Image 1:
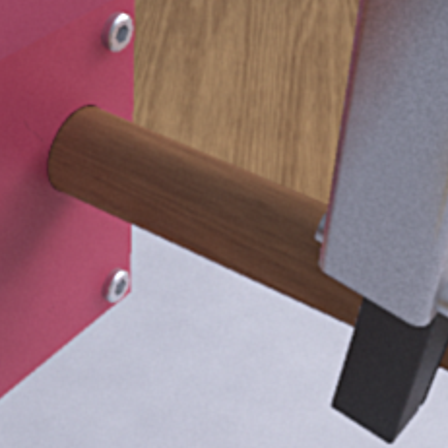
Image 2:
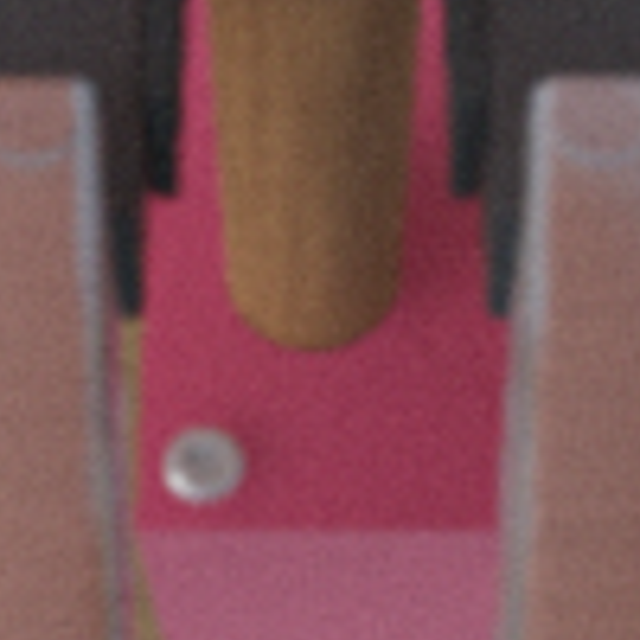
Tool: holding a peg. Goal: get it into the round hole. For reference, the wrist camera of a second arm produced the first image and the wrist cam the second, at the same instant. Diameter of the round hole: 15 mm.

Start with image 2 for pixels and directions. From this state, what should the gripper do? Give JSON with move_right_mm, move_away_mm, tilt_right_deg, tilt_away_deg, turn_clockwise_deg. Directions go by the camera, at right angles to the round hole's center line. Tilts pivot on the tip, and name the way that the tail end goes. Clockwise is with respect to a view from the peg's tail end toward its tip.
{"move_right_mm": 0.0, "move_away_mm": 0.0, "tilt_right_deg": 0, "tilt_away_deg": 0, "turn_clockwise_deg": 0}
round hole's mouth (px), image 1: [78, 148]
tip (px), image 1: [78, 149]
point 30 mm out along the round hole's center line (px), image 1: [232, 216]
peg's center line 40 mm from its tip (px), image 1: [289, 242]
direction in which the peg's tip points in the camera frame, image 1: [-0.84, -0.33, 0.44]
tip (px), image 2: [313, 270]
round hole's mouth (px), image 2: [313, 271]
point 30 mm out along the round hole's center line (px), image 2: [313, 103]
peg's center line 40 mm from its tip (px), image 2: [314, 31]
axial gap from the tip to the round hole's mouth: 0.2 mm
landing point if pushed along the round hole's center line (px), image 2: [313, 271]
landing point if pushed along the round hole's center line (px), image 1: [78, 148]

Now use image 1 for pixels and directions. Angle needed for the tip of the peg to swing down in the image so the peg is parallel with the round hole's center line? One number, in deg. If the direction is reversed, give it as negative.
0.1
